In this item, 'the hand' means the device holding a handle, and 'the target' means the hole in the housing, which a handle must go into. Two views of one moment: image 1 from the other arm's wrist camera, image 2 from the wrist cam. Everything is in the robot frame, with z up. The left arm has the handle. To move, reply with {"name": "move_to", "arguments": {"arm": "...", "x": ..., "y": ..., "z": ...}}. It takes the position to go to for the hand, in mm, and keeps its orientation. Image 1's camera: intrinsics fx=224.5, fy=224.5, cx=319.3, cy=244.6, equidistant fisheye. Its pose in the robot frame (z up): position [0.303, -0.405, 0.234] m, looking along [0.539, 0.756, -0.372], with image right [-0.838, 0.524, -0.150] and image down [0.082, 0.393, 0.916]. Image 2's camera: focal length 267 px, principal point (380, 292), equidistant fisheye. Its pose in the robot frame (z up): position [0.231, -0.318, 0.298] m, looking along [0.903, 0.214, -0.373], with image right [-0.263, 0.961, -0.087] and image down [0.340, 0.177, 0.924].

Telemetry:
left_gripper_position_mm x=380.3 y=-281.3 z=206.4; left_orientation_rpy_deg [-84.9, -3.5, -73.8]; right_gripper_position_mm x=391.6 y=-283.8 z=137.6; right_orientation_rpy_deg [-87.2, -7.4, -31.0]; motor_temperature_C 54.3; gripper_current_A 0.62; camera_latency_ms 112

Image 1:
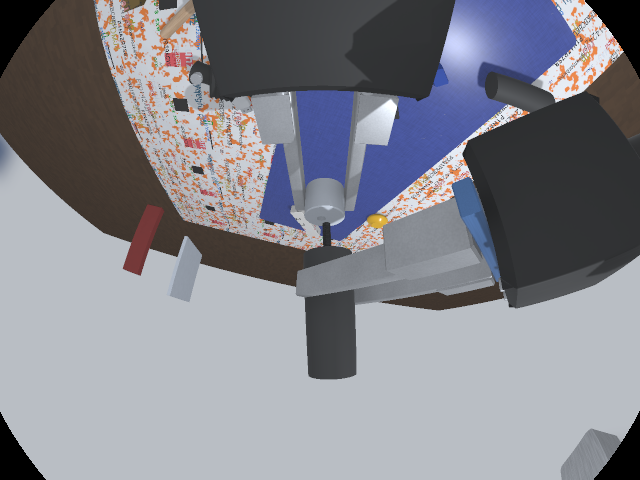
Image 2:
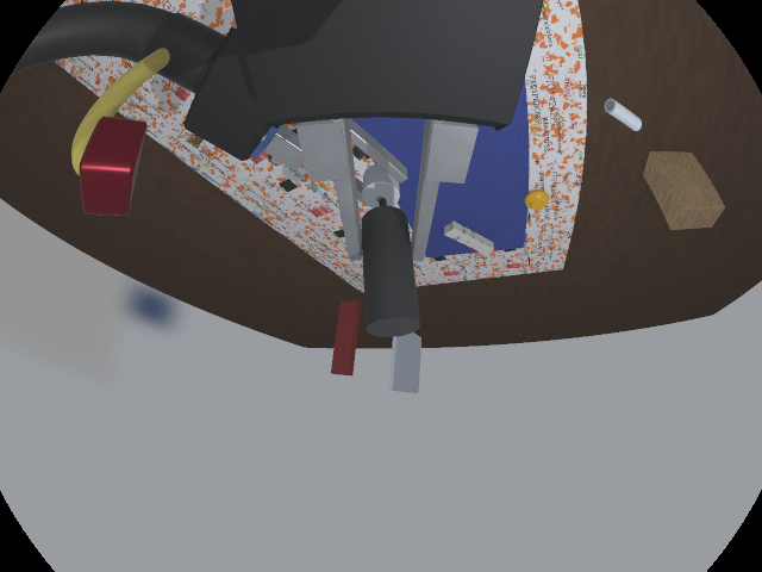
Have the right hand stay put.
{"name": "move_to", "arguments": {"arm": "right", "x": 391.6, "y": -283.8, "z": 137.6}}
